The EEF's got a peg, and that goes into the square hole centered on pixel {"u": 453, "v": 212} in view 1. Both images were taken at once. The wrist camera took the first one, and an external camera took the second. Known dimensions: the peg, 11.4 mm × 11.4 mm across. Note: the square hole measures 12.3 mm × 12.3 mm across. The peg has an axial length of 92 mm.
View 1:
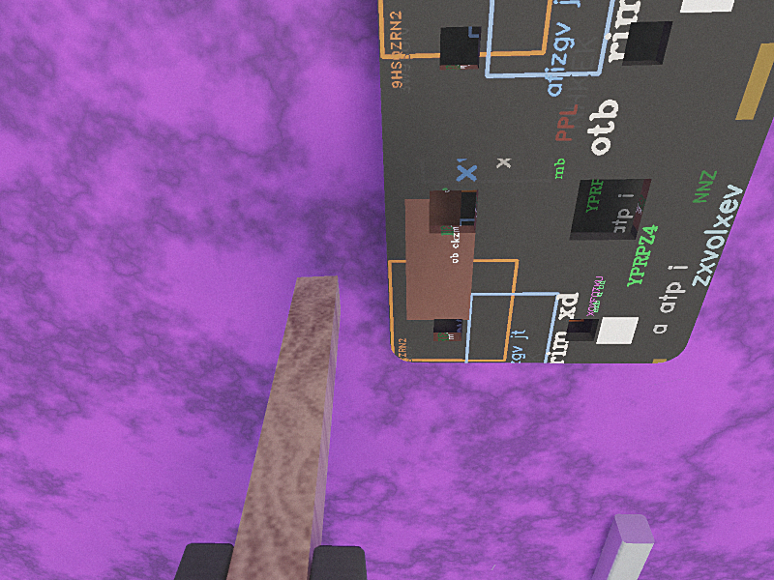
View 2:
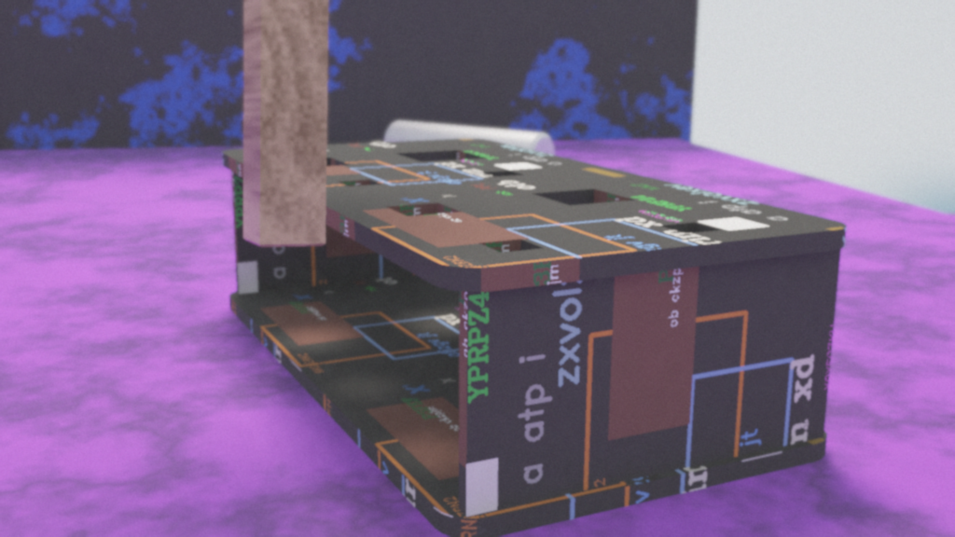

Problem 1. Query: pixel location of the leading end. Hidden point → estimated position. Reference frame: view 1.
(319, 293)
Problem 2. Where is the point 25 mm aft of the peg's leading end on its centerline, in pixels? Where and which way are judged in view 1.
(311, 345)
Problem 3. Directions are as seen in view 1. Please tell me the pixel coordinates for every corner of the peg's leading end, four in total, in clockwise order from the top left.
(298, 277), (336, 276), (339, 307), (303, 309)
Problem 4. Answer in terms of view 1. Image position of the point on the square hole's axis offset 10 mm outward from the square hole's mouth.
(455, 231)
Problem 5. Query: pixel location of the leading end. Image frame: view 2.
(283, 242)
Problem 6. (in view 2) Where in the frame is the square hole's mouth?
(423, 209)
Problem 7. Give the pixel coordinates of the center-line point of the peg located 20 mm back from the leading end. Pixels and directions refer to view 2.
(284, 127)
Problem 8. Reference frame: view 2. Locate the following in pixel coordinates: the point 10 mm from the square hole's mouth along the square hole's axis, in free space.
(423, 162)
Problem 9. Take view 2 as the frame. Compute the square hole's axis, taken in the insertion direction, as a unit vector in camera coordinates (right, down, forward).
[-0.01, 0.97, 0.23]
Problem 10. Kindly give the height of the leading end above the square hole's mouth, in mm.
1.0
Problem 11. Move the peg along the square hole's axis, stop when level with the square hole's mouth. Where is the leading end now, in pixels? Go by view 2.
(283, 248)
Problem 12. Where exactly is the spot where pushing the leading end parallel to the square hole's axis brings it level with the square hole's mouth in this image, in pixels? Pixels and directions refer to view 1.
(319, 291)
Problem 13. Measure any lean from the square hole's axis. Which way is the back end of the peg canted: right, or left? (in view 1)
It's canted right.
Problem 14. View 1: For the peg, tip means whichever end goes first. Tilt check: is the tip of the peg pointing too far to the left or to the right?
left
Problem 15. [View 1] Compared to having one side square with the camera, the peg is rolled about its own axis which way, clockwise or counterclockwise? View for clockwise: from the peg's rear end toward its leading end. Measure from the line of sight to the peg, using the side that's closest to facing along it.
counterclockwise
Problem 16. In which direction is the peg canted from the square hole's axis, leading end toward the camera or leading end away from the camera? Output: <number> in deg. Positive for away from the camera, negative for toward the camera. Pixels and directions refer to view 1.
5.2
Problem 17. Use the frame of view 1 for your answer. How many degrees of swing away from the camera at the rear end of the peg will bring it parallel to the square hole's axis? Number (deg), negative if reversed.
5.2
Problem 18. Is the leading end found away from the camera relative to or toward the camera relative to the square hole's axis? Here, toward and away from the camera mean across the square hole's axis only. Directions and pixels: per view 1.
away
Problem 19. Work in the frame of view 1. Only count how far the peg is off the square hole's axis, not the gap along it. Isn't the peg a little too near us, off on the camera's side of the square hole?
No
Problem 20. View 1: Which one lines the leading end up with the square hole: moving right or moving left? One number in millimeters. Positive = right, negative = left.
34.3
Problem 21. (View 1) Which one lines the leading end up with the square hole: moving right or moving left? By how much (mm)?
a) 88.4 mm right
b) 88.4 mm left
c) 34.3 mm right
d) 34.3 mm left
c
